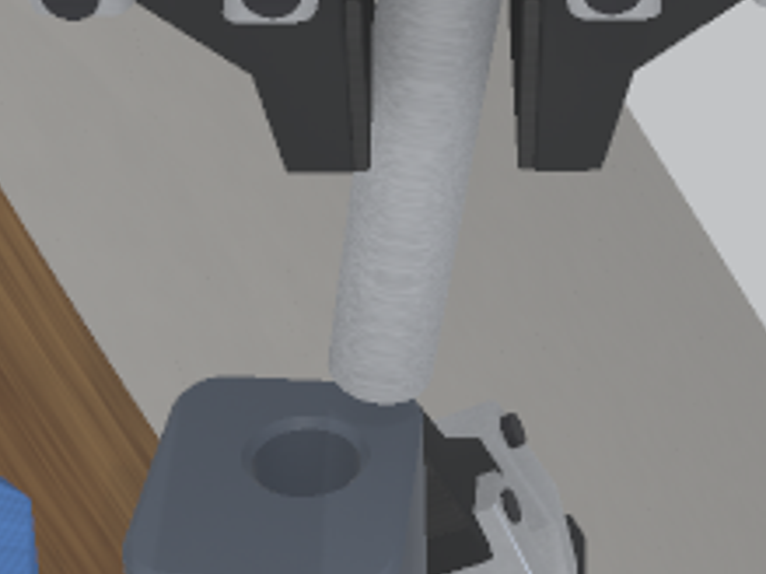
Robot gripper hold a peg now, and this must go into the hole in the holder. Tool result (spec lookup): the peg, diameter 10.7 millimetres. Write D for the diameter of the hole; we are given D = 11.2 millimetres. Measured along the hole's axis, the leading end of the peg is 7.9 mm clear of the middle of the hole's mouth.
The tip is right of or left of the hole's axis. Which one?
right

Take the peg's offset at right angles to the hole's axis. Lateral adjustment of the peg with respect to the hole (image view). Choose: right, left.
Left

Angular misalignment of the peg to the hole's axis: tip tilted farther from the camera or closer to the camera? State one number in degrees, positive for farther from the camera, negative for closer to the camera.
7

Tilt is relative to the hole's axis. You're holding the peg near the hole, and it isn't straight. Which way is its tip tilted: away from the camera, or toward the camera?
away

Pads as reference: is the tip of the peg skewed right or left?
left

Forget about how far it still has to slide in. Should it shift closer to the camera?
Yes

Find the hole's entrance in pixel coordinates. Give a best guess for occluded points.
(305, 455)

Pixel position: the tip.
(380, 367)

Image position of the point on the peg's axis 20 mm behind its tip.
(404, 212)

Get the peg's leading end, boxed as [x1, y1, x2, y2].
[327, 332, 432, 403]

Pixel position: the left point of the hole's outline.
(250, 457)

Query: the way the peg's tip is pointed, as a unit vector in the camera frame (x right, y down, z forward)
[-0.15, 0.85, 0.50]

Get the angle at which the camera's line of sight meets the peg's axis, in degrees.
48

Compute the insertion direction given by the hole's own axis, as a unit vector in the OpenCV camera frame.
[0.00, 0.91, 0.41]

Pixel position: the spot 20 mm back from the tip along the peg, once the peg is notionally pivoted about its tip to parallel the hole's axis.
(373, 197)

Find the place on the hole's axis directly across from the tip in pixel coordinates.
(300, 394)

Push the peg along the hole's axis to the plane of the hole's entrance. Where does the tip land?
(382, 427)
